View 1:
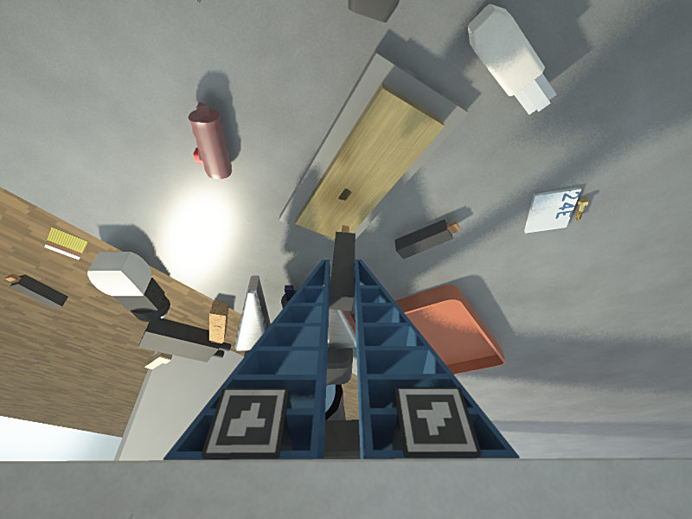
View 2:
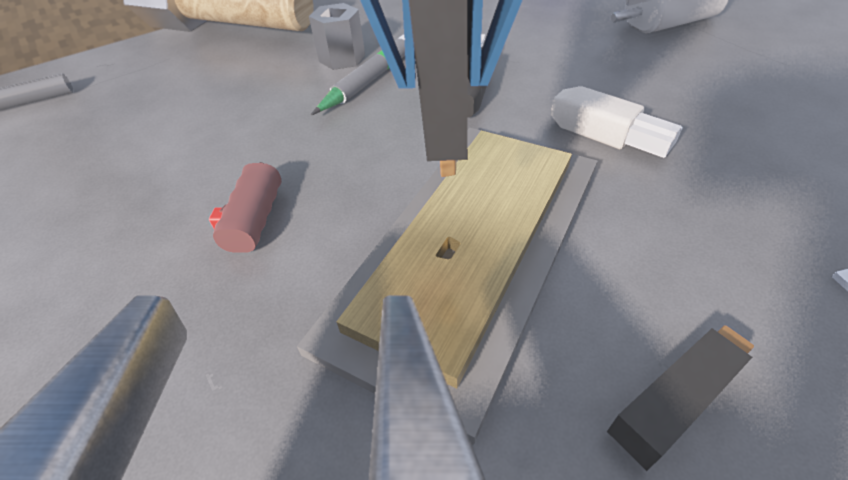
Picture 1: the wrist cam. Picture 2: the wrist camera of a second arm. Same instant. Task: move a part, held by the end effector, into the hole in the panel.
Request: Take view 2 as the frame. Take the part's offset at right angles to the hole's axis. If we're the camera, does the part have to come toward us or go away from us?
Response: toward us
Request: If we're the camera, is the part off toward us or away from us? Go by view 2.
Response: away from us
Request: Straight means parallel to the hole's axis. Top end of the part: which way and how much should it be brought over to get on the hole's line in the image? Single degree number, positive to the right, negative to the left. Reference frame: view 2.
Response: 2°
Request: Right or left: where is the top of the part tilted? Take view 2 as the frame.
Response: left
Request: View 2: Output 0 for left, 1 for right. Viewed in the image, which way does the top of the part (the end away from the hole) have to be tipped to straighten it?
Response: 1
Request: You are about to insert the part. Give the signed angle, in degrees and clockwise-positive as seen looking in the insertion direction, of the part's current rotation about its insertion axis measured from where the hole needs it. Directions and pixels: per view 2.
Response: -25°
